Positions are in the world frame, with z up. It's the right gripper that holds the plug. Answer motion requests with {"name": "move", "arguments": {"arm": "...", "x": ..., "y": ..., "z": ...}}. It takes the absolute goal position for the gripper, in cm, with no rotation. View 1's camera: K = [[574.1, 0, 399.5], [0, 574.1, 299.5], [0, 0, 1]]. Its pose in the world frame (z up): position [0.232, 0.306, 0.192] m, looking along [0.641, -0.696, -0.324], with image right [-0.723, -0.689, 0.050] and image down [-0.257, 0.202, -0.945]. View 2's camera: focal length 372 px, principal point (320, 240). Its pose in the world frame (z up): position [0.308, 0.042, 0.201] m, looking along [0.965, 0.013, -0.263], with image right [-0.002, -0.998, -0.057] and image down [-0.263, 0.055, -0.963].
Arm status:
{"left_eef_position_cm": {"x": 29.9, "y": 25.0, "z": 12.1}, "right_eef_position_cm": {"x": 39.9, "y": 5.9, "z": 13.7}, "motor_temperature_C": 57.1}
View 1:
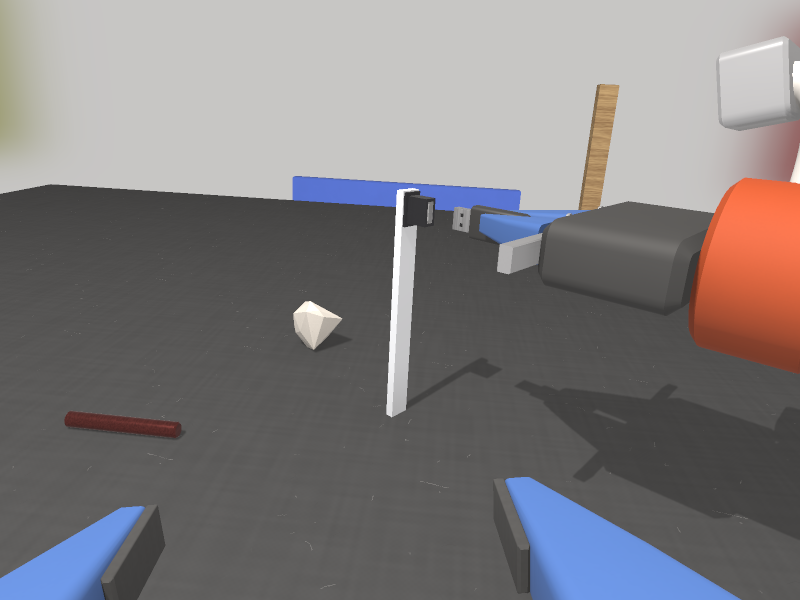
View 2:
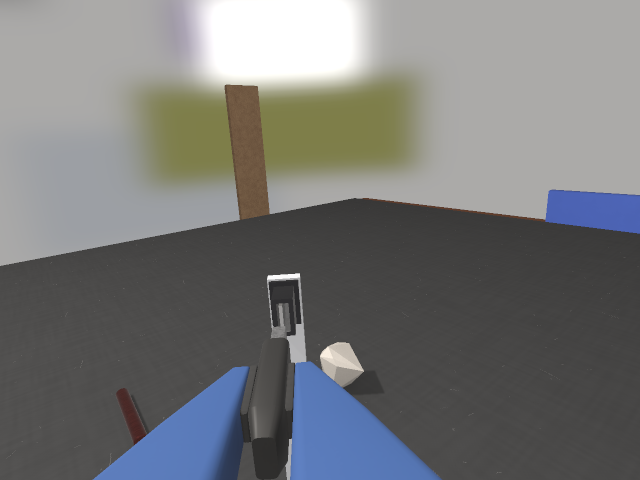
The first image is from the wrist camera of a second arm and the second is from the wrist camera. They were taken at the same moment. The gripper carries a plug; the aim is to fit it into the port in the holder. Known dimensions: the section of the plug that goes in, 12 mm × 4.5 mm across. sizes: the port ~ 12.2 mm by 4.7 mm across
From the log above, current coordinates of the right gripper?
{"x": 39.9, "y": 5.9, "z": 13.7}

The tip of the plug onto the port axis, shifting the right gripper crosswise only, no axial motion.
{"name": "move", "arguments": {"arm": "right", "x": 39.9, "y": 5.9, "z": 13.7}}

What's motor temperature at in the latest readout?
57.1 C

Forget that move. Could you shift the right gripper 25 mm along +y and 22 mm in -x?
{"name": "move", "arguments": {"arm": "right", "x": 37.7, "y": 8.4, "z": 13.7}}
